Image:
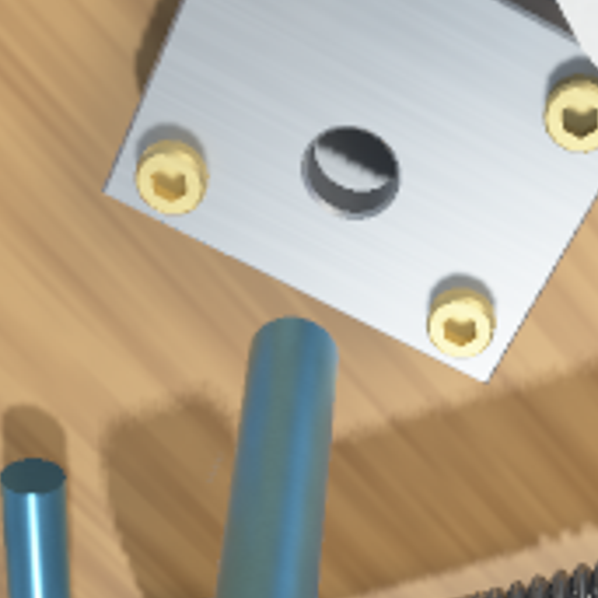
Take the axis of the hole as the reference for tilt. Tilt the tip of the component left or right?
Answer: Right
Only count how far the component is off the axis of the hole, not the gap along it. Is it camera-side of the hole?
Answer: Yes.
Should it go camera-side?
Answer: No.
